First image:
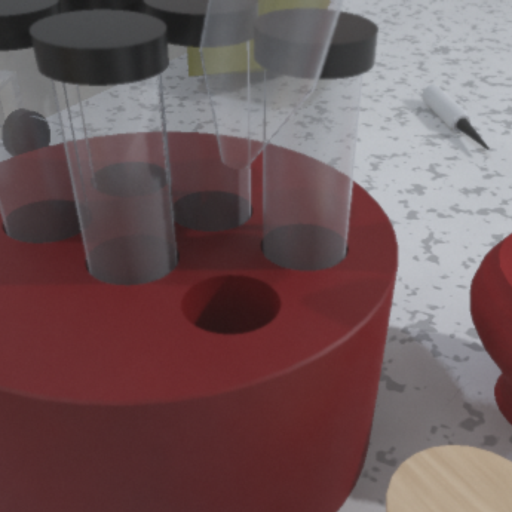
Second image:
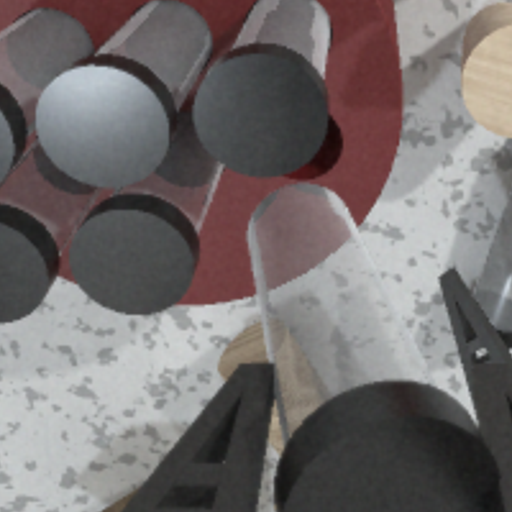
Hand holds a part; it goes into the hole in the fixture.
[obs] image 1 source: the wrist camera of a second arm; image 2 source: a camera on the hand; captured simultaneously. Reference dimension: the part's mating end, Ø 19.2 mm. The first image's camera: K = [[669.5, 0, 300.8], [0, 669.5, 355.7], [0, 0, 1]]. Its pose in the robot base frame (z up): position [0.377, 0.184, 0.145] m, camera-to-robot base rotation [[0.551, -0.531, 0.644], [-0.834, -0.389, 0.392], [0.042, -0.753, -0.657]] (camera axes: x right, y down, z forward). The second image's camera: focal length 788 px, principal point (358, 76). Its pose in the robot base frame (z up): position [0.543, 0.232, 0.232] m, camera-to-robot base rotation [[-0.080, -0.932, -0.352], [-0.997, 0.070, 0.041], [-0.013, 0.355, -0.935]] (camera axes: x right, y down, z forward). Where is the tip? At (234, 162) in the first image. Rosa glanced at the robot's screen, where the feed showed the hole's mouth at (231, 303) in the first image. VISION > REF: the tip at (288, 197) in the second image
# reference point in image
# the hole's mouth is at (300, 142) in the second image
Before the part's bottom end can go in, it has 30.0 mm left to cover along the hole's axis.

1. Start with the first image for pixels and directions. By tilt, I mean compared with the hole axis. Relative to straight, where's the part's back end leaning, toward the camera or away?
It's leaning toward the camera.
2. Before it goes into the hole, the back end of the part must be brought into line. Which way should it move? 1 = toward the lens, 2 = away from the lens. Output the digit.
2
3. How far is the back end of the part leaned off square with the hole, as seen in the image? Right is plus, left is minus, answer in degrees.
14°
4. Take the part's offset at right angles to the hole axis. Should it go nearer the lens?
Yes
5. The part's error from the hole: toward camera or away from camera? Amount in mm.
Away from camera, 1.4 mm.
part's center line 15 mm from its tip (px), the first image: (255, 80)
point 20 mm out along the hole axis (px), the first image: (228, 216)
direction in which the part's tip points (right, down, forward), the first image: [-0.29, 0.69, 0.66]
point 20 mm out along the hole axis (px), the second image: (292, 182)
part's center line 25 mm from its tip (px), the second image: (306, 251)
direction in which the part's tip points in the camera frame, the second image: [-0.21, -0.23, 0.95]
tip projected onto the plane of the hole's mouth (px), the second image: (300, 134)
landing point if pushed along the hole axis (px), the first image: (238, 298)
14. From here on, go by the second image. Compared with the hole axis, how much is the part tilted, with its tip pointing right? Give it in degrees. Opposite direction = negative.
-11
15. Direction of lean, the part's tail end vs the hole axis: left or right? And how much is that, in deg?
right, 11°
